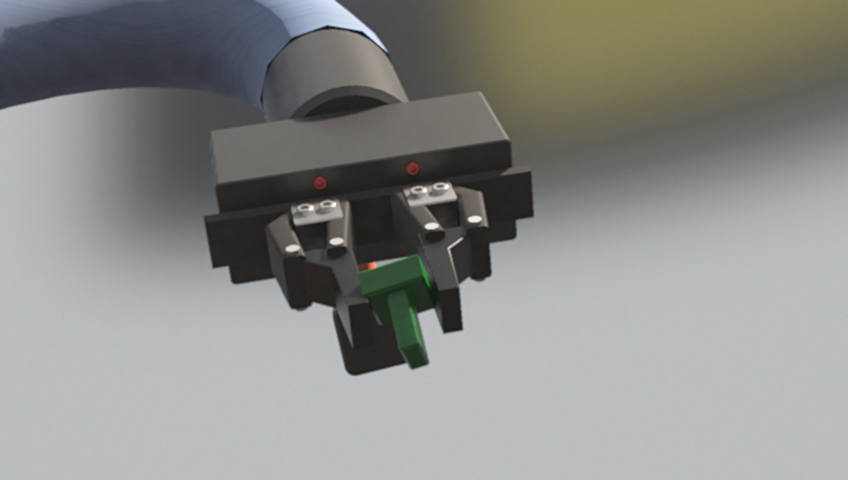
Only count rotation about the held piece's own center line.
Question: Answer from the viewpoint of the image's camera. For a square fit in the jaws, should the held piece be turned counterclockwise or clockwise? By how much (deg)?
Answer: Clockwise, 14°
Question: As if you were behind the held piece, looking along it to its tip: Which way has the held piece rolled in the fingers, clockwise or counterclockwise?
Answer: Clockwise
